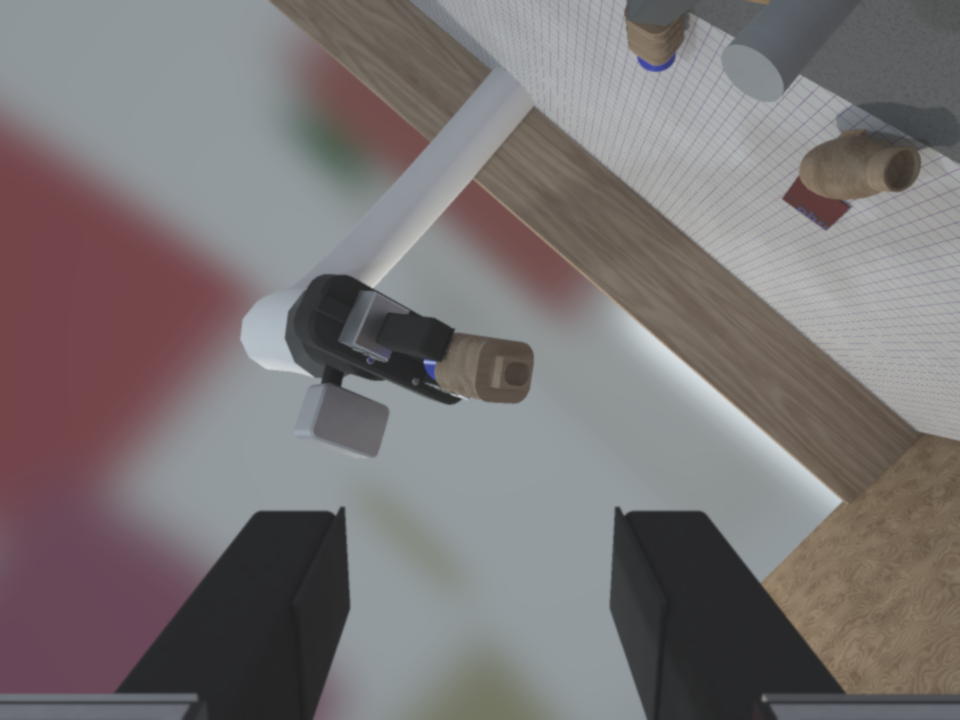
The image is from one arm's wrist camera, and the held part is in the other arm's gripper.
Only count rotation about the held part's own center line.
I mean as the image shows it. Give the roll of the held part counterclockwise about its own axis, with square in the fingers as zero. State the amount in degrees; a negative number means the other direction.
17
